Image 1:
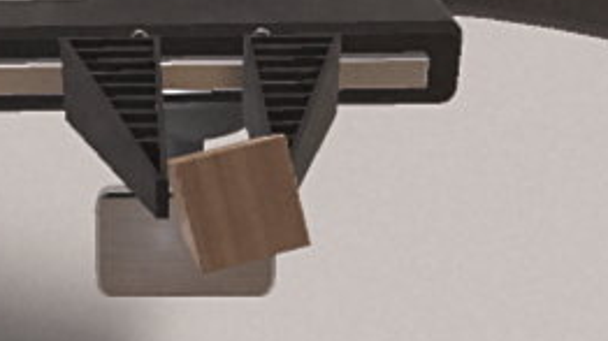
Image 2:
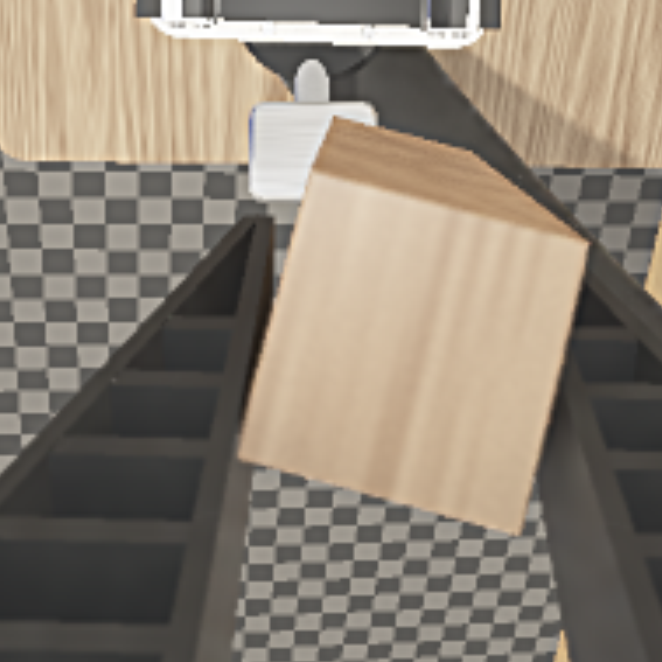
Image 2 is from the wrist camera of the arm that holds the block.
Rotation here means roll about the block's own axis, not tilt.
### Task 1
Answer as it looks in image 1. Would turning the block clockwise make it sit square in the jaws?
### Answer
Yes
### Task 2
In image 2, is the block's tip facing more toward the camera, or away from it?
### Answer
Away
